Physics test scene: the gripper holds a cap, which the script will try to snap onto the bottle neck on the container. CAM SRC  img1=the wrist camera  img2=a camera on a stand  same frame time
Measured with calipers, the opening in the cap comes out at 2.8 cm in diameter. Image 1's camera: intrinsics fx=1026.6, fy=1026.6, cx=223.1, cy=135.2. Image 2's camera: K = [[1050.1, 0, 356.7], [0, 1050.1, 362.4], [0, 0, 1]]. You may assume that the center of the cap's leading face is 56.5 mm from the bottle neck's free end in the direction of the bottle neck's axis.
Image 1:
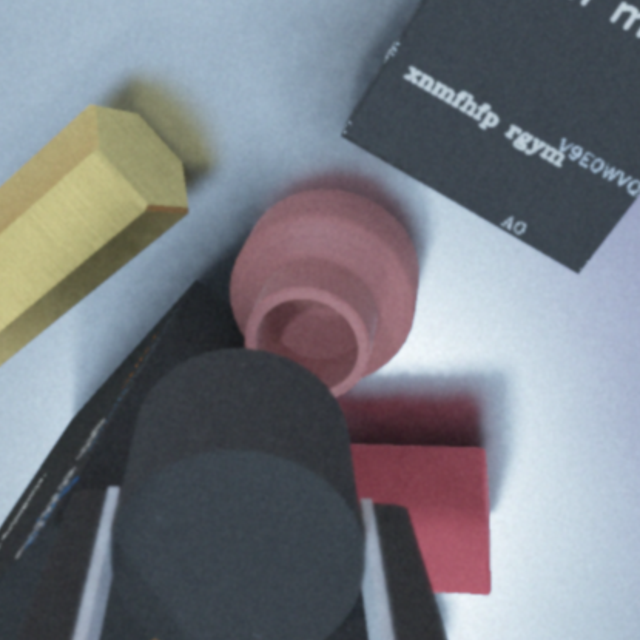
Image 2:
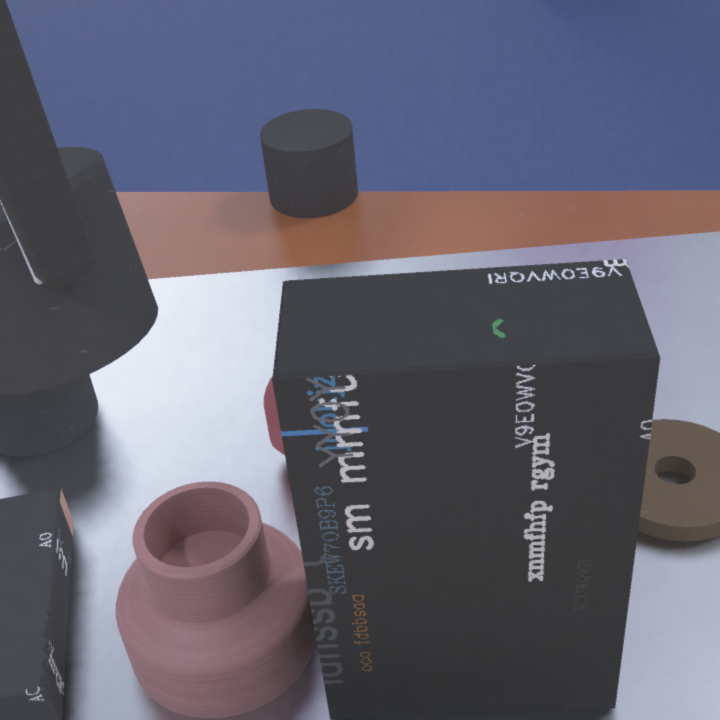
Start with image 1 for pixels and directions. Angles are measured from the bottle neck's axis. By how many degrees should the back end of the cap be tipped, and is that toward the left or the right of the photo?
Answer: 10°, toward the left.

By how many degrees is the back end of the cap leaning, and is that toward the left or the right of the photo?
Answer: 10°, toward the right.

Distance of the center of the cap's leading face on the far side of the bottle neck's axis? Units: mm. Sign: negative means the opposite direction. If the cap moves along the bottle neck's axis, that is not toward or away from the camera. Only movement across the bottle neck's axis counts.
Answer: -13.8

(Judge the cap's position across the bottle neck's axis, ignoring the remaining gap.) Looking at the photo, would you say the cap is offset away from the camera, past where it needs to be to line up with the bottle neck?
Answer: No

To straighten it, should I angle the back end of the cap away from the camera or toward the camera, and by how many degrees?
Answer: Away from the camera, 5 degrees
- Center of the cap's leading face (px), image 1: (241, 443)
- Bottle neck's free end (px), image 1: (306, 345)
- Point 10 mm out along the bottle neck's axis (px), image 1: (298, 370)
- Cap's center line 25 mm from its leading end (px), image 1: (237, 554)
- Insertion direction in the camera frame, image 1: [0.23, -0.31, 0.92]
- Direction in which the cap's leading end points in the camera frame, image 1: [0.04, -0.28, 0.96]
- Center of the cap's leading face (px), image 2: (62, 339)
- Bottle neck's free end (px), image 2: (196, 525)
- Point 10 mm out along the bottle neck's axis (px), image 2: (187, 491)
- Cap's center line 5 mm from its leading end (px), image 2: (50, 312)
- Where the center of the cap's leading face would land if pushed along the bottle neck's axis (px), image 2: (135, 566)
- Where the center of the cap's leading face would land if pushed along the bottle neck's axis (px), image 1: (302, 281)
